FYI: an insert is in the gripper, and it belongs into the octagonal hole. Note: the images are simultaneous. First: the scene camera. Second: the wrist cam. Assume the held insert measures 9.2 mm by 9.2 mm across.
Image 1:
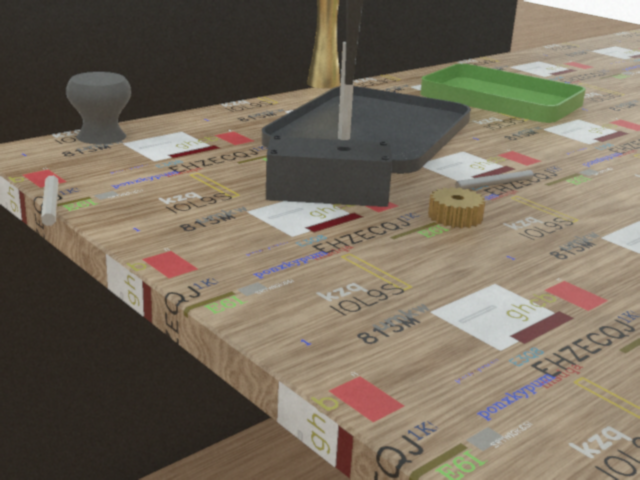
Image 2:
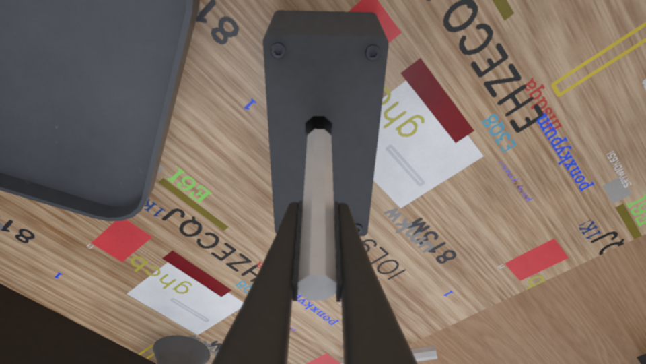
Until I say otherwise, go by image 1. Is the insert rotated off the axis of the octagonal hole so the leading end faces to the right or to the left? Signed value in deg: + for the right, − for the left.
0
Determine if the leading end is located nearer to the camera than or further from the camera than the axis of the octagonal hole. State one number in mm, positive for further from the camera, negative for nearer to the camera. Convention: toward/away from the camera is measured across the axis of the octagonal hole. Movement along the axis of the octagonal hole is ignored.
-0.4
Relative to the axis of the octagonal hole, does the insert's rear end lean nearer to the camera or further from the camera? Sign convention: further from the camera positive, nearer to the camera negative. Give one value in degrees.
0
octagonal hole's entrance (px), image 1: (343, 148)
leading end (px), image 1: (343, 137)
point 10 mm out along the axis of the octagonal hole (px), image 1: (344, 136)
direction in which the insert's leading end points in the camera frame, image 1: [-0.05, 0.90, 0.42]
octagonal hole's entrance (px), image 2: (318, 128)
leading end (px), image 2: (319, 139)
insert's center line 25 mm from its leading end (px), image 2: (318, 176)
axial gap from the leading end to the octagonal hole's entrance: 8.6 mm
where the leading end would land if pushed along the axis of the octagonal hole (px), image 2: (319, 129)
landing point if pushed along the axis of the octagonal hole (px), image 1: (343, 148)
